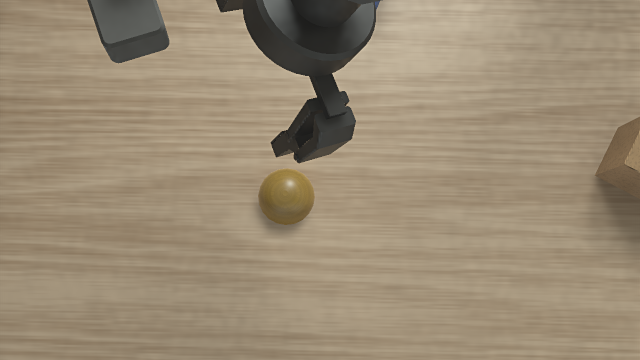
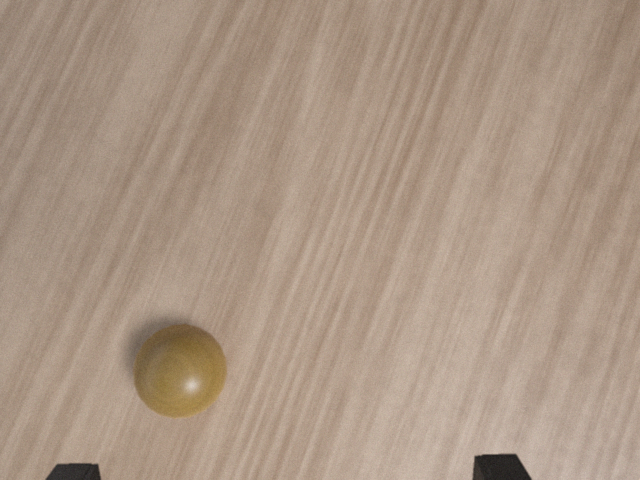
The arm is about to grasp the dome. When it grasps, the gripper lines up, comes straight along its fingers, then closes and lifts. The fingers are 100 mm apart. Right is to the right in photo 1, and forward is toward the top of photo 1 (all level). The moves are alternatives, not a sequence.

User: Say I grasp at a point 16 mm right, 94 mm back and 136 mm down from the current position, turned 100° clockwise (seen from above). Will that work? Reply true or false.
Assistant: false

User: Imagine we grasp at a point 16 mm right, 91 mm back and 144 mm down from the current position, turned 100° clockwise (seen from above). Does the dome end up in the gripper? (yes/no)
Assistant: no

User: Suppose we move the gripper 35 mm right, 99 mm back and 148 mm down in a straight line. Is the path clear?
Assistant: No

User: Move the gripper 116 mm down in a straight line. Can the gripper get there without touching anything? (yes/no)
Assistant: yes
